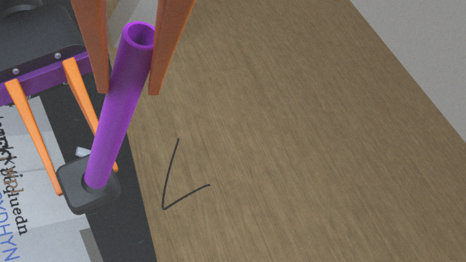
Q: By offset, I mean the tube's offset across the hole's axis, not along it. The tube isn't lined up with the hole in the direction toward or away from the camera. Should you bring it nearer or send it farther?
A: Farther
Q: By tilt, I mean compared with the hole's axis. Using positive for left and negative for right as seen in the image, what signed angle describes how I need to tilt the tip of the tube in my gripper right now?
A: -14°
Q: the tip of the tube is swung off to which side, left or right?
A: left
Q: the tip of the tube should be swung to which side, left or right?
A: right
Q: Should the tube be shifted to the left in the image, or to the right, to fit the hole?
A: It should be shifted to the left.
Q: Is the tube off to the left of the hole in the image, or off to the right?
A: It's off to the right.
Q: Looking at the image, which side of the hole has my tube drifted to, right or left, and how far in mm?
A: Right, 1.3 mm
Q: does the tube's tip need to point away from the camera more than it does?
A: yes
